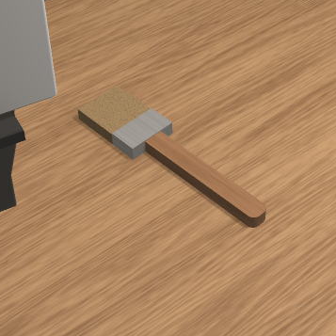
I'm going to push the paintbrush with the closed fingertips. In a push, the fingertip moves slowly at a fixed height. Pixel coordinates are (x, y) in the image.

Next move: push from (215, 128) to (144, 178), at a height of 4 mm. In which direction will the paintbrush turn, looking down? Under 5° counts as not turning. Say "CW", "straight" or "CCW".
CW

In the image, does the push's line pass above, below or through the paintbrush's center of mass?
Below it

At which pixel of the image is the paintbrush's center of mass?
(157, 144)

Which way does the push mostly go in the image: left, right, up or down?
left
